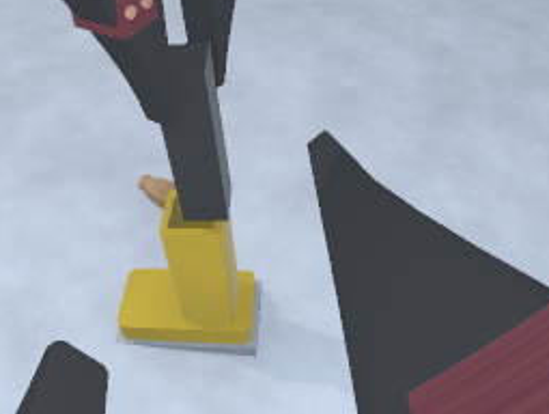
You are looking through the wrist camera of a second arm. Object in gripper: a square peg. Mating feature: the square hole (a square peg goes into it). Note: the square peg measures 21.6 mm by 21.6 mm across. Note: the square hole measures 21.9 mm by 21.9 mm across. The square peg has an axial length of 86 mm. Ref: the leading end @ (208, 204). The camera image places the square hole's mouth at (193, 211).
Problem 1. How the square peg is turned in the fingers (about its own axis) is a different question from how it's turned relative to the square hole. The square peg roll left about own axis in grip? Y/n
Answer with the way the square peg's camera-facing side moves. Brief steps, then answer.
Across its leading end, its midline runs from (186, 204) to (230, 203)
Square in the fingers, that would run from (190, 196) to (226, 212)
So it's rolled about 30° right
So: no

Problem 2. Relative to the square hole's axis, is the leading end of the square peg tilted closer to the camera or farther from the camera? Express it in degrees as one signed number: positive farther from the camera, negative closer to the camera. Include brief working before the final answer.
If it were straight, the square peg would be seen about 46° from end-on
It's seen about 43° from end-on
Its tail end leans 46 - 43 = 3° closer to the camera, so its leading end points farther from the camera
So: 3

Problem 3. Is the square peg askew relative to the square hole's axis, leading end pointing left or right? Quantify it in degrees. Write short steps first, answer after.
Leading end at (208, 204)
50 mm back along its center line: (193, 126)
If it were straight, that would be at (194, 122)
The difference has a component of 1.6 px left
At about 2.31 px/mm, that's 1.6 / 2.31 = 0.7 mm
Its tail end leans asin(0.7 / 50) = 1° that way, so its leading end points right
So: 1° right

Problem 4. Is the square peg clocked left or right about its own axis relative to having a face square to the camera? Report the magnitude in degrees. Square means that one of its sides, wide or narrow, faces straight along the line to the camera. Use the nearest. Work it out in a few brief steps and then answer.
Across its leading end, its midline runs from (186, 204) to (230, 203)
Square to the camera, that would run from (186, 208) to (229, 200)
So it's rolled about 13° left
So: 13° left

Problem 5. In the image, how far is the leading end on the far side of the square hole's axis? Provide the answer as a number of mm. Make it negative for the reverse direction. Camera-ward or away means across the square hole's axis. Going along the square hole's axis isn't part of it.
2.2
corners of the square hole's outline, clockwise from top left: (175, 195), (218, 195), (213, 227), (168, 227)
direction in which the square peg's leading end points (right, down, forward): [0.16, 0.71, 0.69]
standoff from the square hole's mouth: 0.8 mm
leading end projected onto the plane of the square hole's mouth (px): (208, 205)
